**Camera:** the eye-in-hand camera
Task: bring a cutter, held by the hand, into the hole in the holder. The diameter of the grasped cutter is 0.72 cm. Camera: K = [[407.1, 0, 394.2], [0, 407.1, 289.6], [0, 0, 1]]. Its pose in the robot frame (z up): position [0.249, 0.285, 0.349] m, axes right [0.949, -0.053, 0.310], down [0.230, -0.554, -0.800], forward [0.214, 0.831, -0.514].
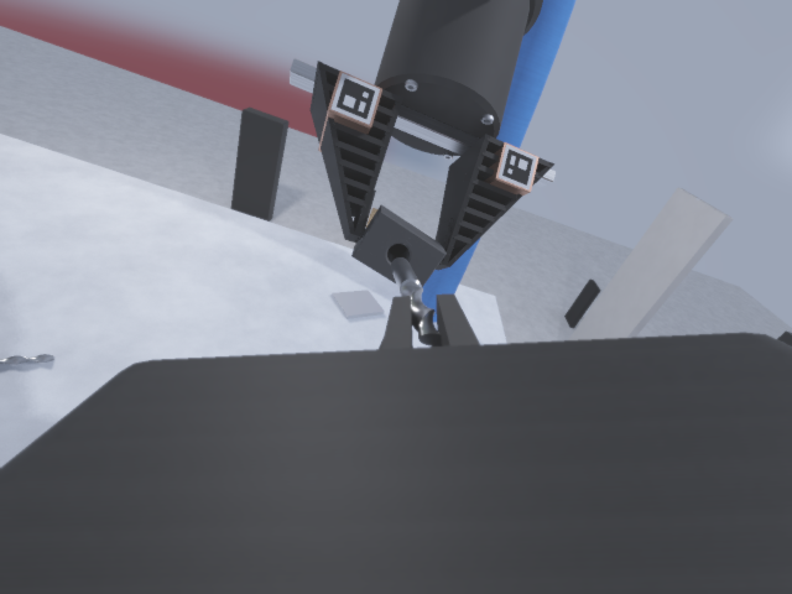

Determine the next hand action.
Swing the cutter's back end 4 degrees to the left, pivoting on its leading end. Shift the cutter 2.3 mm toward the viewer. Then push it straight in.

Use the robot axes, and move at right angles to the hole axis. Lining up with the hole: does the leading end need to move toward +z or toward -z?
+z

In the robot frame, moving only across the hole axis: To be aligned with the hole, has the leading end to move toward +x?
no

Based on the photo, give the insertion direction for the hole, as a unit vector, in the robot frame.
[0.10, 0.97, -0.23]

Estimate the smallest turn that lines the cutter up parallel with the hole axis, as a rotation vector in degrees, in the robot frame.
[2, -1, -4]

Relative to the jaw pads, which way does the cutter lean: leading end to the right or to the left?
left
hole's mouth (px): (398, 255)
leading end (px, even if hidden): (399, 265)
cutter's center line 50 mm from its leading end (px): (422, 314)
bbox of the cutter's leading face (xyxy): [392, 258, 407, 273]
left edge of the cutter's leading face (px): (392, 267)
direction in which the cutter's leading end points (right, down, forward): [-0.11, -0.32, 0.94]
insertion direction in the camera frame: [-0.03, -0.33, 0.94]

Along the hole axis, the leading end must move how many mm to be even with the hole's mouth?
Unclear from nearly end-on: about 0 to 13 mm. A side view would settle it.
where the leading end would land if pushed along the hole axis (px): (399, 260)
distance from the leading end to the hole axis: 2.3 mm
